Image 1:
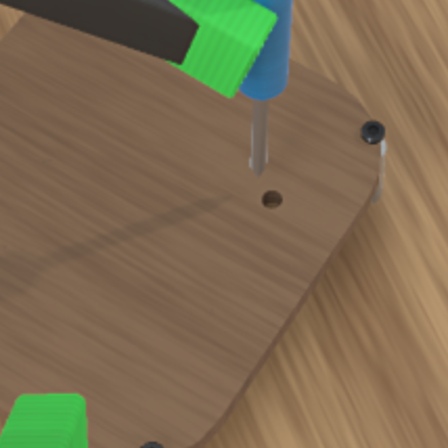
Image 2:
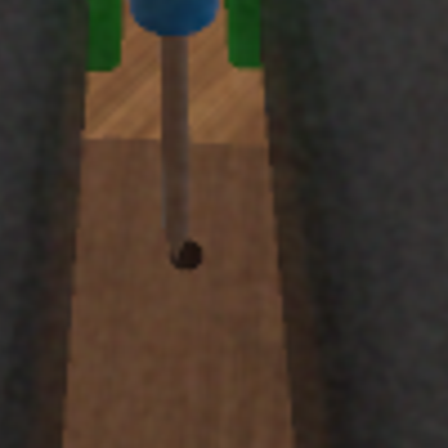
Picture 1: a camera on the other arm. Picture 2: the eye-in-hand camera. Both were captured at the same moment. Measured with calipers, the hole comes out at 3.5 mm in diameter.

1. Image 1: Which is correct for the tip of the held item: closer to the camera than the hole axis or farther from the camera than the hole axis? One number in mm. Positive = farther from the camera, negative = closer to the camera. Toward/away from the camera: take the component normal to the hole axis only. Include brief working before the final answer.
Image 1: tip at (257,176), hole at (271,199)
Image 2: tip at (176,256), hole at (186,255)
Let g be the gap along the axis, d the offset away from image 1's camera, and s the offset to the right in image 1
s ≈ -2.2 mm
In image 1 it looks 3.8 mm out along the axis: 0.47 g + 0.88 d + 0.01 s = 3.8
In image 2 it looks -0.1 mm out along the axis: 0.6 g - 0.39 d + 0.7 s = -0.1
Solving: g = 3.9 mm, d = 2.3 mm
Answer: 2.3

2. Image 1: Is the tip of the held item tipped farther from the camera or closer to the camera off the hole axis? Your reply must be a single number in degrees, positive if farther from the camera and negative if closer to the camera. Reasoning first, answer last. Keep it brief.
If it were straight, the held item would be seen about 29° from end-on
It's seen about 28° from end-on
Its tail end leans 29 - 28 = 1° closer to the camera, so its tip points farther from the camera
Answer: 1

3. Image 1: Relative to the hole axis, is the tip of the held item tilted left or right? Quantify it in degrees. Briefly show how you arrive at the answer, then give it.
Tip at (257,176)
30 mm back along its center line: (261,83)
If it were straight, that would be at (254,80)
The difference has a component of 7.1 px right
At about 6.71 px/mm, that's 7.1 / 6.71 = 1.1 mm
Its tail end leans asin(1.1 / 30) = 2° that way, so its tip points left
Answer: 2° left
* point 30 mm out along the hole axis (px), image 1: (269,106)
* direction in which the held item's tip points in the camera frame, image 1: [-0.07, 0.48, 0.87]
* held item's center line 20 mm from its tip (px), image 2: (174,103)
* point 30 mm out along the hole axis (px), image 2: (185,35)
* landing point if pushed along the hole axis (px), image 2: (176,282)
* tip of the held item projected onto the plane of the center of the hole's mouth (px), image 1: (258,187)
